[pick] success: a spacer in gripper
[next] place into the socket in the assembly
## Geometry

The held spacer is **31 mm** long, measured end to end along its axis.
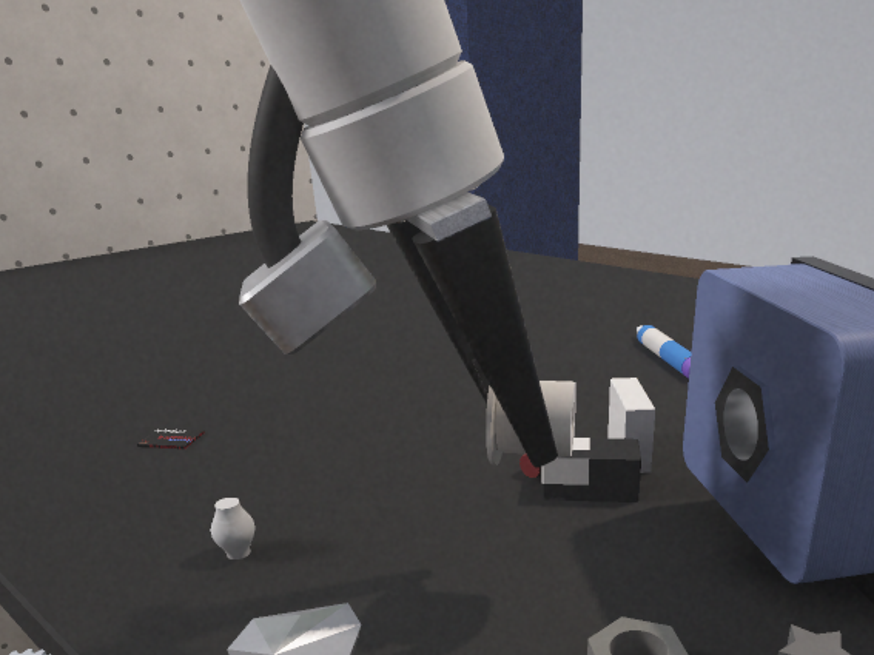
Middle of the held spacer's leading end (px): [573, 419]
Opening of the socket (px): [739, 424]
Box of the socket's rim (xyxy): [723, 388, 757, 460]
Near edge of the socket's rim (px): [757, 423]
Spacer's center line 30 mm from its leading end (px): [498, 415]
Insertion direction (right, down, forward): [0.98, -0.10, 0.17]
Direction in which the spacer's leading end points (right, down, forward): [0.99, 0.06, -0.12]
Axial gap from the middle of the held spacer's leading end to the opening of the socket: 70.7 mm
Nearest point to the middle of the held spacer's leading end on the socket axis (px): [574, 441]
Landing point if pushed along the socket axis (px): [739, 403]
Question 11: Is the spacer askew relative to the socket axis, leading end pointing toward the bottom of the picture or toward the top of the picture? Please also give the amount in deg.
Down, 9°
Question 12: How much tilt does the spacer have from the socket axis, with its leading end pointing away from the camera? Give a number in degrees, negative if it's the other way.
-17
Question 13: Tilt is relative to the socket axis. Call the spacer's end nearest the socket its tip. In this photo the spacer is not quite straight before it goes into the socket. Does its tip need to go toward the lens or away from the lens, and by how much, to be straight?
Away from the lens, 17°
